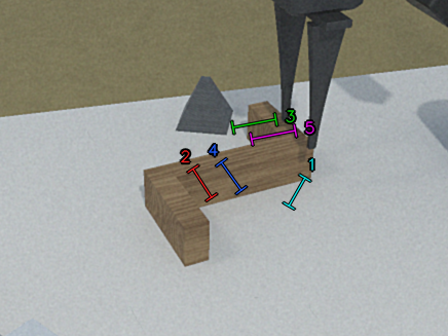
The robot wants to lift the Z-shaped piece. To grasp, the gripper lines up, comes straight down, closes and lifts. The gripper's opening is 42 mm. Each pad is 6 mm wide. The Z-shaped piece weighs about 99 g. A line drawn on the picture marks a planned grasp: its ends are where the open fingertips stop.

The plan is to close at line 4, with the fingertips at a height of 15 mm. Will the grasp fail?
No
